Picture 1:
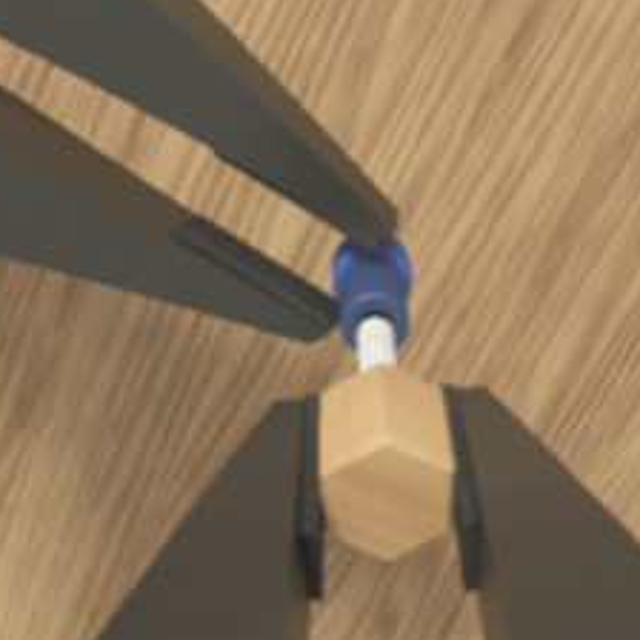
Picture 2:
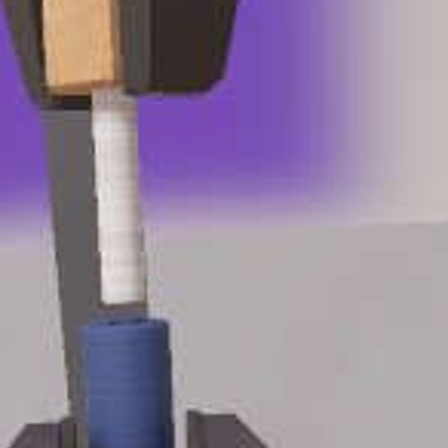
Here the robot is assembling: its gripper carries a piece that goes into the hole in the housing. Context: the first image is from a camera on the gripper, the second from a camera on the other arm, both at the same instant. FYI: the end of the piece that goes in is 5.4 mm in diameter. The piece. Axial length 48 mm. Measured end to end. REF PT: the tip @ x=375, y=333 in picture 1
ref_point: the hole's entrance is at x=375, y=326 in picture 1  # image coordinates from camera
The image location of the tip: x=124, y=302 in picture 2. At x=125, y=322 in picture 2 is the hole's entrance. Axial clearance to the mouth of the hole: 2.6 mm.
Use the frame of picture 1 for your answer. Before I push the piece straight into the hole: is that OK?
Yes. It's lined up and straight, so push it straight in.
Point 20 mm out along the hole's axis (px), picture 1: x=379, y=385
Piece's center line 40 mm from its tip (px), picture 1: x=384, y=470
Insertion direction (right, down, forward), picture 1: [-0.03, -0.61, 0.79]
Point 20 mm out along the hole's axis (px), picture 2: x=117, y=165
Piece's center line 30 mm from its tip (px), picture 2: x=112, y=66
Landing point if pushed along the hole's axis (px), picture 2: x=125, y=322
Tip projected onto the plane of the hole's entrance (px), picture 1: x=375, y=326
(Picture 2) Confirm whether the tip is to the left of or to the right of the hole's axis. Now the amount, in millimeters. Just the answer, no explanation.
0.0 mm
